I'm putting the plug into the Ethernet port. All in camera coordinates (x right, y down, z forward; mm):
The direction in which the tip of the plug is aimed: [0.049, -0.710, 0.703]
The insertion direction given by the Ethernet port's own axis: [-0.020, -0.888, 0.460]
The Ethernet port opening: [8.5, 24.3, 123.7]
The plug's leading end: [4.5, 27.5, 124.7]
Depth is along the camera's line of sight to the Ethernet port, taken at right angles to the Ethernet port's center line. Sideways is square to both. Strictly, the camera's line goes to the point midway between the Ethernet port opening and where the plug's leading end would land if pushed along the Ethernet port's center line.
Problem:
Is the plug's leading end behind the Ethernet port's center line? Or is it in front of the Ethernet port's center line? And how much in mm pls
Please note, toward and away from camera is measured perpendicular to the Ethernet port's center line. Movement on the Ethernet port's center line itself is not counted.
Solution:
2.1 mm behind

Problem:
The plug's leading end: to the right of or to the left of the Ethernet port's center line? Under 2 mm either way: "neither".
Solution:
Left

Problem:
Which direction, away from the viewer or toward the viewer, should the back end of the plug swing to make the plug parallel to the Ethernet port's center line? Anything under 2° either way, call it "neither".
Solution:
Away

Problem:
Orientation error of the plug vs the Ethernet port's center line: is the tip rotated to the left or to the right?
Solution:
Right
